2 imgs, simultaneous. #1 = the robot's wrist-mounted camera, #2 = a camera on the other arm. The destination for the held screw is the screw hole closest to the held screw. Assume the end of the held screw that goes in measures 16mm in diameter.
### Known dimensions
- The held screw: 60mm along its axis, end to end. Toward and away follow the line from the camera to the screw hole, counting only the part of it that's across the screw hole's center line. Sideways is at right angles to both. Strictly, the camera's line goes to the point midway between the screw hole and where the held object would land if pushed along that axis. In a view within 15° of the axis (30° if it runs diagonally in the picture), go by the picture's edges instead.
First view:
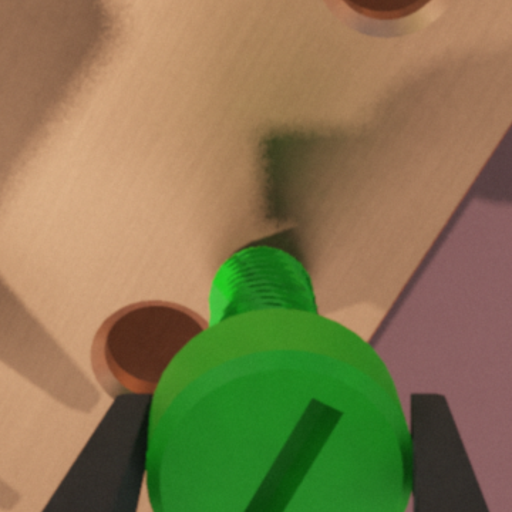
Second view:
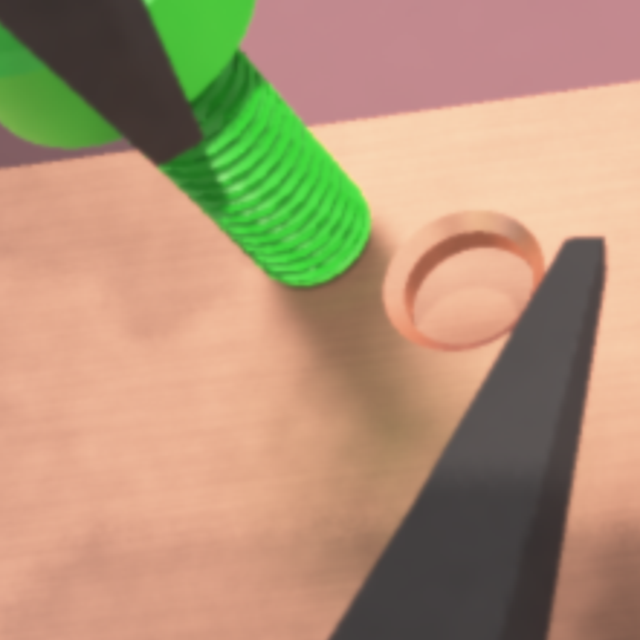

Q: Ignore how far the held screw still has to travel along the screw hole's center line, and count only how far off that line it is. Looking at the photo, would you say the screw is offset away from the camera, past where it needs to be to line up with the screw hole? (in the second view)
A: Yes
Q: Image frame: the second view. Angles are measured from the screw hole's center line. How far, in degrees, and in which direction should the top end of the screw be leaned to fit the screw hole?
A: 6.7° to the right
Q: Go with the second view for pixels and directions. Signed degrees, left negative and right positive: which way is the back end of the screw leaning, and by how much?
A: -6.7°
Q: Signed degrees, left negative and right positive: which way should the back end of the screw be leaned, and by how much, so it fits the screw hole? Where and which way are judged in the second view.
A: +6.7°
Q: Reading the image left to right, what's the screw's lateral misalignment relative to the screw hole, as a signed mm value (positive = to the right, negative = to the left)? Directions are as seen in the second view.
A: -13.1 mm
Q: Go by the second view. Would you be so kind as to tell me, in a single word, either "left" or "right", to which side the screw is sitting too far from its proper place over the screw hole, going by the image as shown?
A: left
